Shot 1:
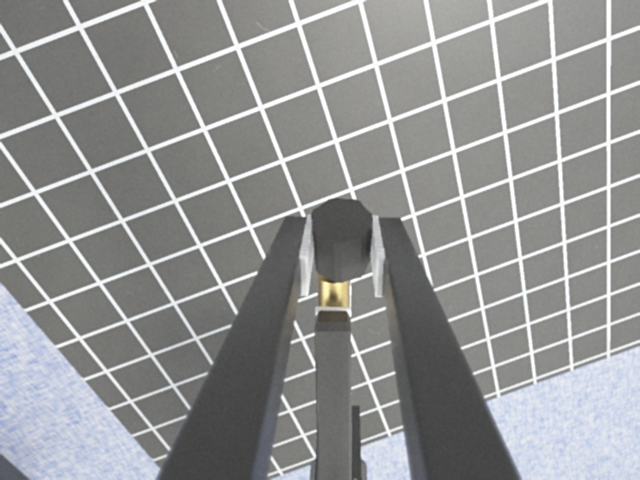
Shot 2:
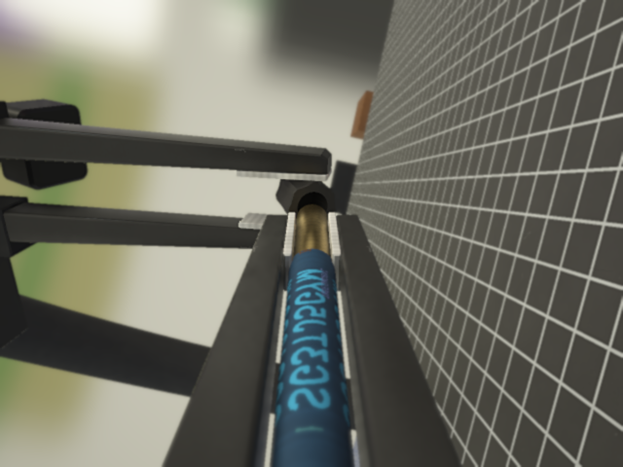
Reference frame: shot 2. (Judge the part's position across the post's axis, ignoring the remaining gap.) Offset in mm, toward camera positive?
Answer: 2.2 mm
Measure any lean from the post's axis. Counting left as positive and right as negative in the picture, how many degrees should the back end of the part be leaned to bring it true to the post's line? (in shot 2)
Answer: -17°
